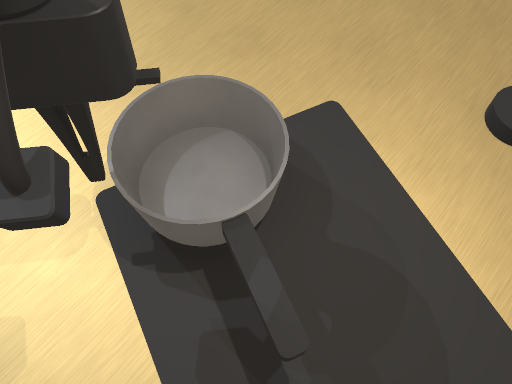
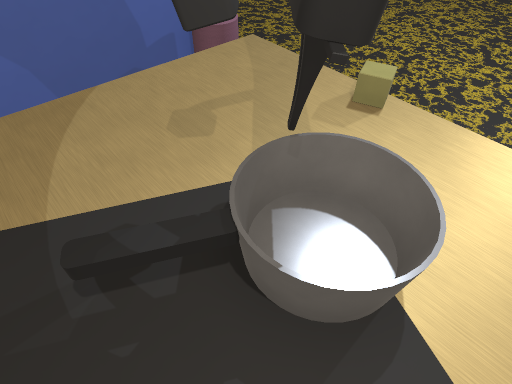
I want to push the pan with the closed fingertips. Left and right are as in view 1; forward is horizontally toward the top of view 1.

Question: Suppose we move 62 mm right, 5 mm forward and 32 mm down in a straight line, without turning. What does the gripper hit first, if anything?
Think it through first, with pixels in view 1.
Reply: Path of the gripper's tip: (98, 179) to (183, 193)
Height above the table: 66 mm to 34 mm
After 6 mm, a finger hits the pan at (112, 175).
Answer: The pan
